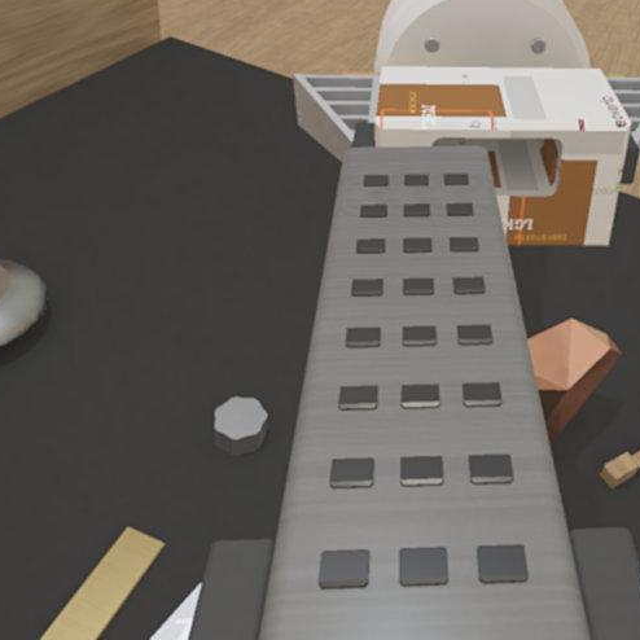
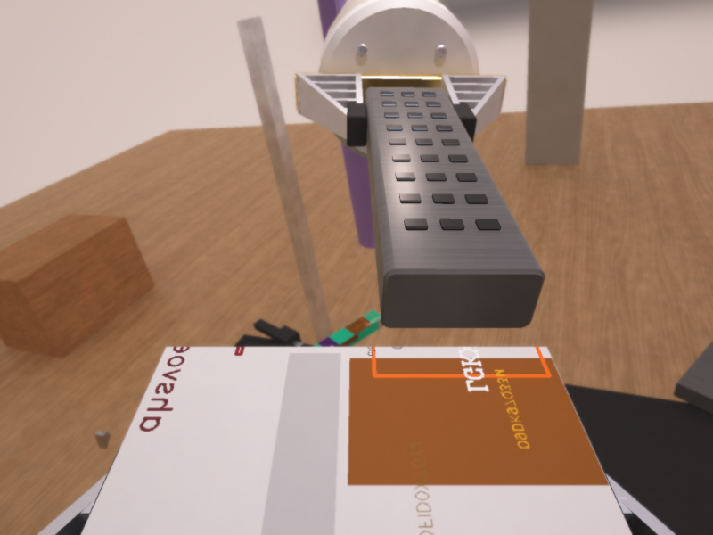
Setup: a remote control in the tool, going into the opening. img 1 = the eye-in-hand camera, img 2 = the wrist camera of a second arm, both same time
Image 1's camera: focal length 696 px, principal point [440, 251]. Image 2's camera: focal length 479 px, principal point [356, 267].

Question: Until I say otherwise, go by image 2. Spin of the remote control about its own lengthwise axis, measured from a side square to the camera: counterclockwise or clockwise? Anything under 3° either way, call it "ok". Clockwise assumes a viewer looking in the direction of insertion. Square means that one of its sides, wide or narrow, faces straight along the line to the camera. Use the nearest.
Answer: counterclockwise
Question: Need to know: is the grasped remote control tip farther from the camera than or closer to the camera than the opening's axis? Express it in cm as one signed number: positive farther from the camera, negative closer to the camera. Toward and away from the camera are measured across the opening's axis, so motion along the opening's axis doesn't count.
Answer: -0.29
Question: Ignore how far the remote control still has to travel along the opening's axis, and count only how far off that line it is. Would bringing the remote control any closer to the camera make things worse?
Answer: Yes
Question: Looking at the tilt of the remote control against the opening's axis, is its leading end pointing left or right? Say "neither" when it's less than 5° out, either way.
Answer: neither
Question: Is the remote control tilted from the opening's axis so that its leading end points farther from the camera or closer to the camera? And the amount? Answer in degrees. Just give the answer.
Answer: farther, 1°
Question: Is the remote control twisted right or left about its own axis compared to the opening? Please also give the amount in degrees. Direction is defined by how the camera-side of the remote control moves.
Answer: right, 1°
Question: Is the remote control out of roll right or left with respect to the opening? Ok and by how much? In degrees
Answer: right, 1°
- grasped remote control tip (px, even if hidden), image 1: [416, 177]
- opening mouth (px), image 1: [495, 167]
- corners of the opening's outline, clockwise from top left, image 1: [431, 137], [564, 138], [556, 196], [430, 195]
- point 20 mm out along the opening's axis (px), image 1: [503, 208]
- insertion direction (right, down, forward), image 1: [-0.02, -0.57, 0.82]
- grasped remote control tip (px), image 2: [461, 302]
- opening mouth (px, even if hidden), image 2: [363, 387]
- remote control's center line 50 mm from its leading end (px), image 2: [428, 189]
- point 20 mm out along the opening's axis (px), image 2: [362, 316]
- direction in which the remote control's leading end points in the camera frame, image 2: [0.02, 0.59, -0.80]
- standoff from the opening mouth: 1.69 cm
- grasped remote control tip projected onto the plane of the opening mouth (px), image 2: [478, 363]
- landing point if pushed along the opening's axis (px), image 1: [416, 144]
